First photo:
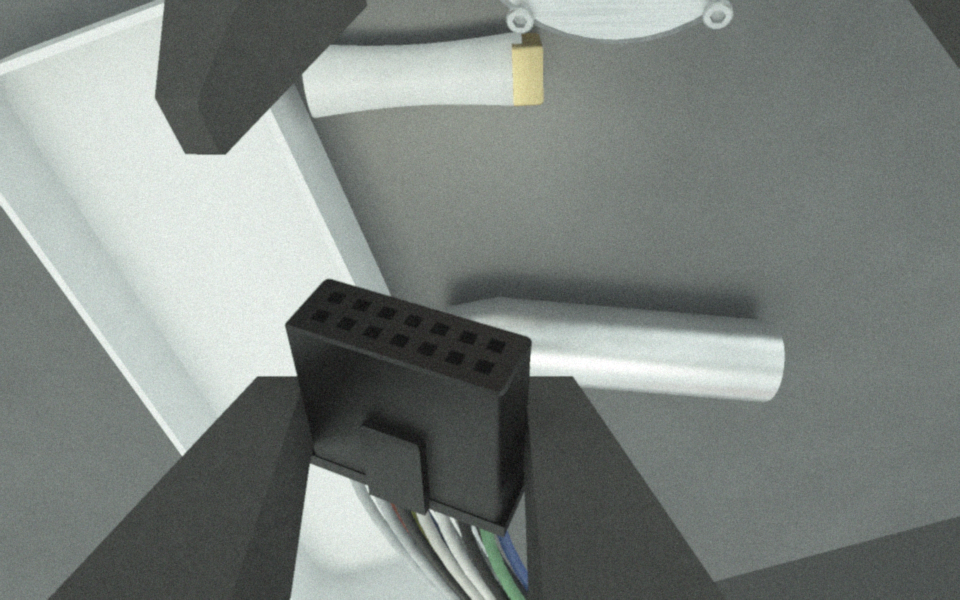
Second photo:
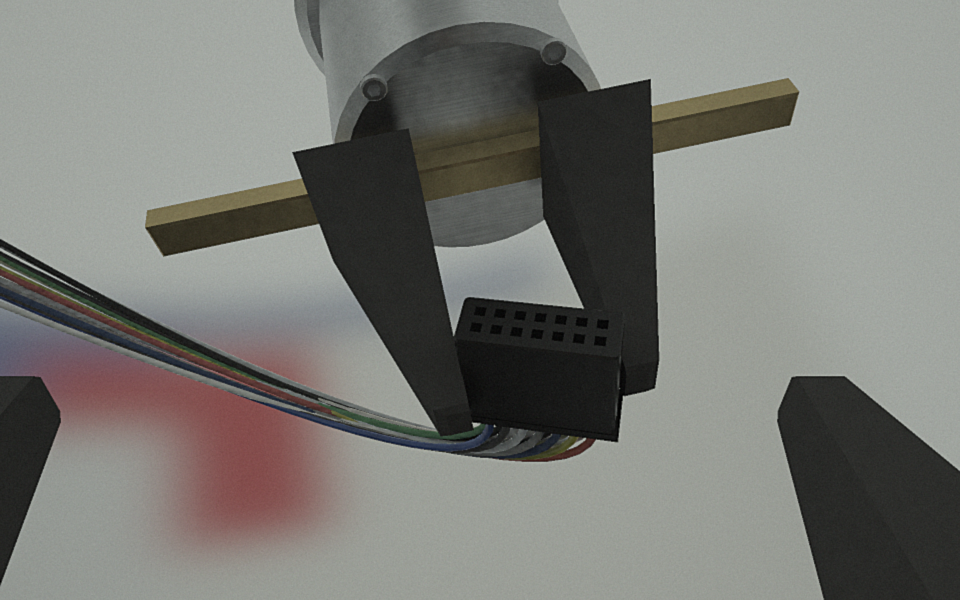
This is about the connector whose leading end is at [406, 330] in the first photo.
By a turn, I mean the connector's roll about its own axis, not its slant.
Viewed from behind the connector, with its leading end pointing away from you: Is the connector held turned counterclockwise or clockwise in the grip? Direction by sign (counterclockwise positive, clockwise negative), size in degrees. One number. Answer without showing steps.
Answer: 23
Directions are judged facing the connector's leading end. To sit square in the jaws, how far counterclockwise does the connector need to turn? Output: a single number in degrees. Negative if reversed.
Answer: 23
